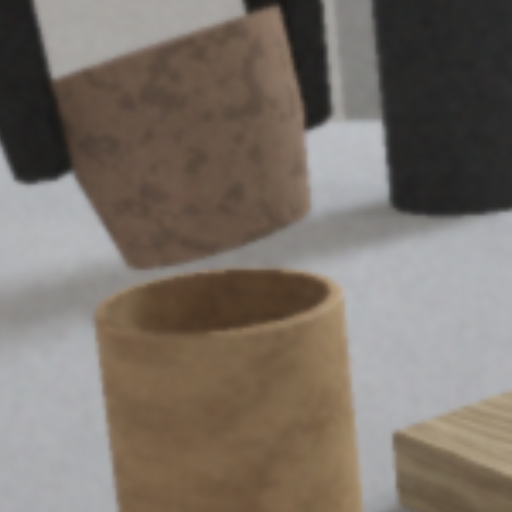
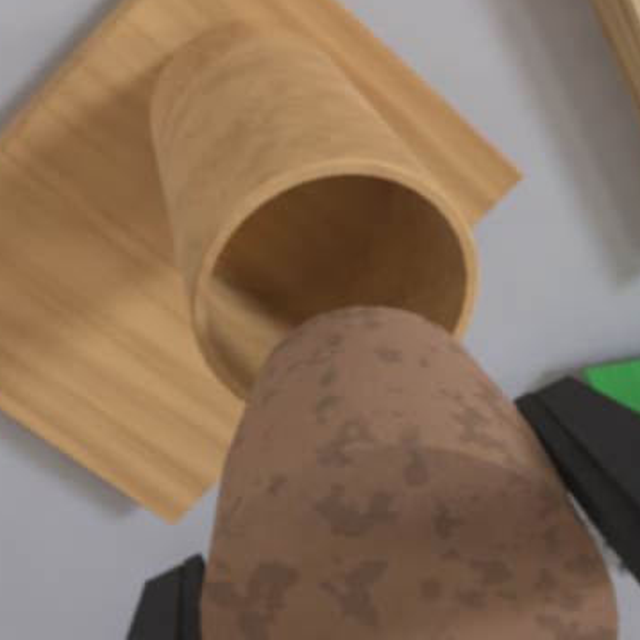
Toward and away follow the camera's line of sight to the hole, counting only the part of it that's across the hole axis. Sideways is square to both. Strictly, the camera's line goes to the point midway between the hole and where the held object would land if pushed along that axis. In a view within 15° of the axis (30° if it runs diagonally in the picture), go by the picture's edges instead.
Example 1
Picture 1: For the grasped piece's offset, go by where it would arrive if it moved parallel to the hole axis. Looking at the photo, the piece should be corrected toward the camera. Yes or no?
No

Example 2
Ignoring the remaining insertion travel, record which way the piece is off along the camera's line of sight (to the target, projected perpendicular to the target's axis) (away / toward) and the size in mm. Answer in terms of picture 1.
Toward, 6.5 mm

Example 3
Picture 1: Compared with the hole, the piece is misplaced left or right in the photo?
Right

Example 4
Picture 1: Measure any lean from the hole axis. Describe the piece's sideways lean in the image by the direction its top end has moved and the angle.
Left, 12°

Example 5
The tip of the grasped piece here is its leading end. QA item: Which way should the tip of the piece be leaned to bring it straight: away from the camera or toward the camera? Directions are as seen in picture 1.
The tip should be leaned 2° away from the camera.
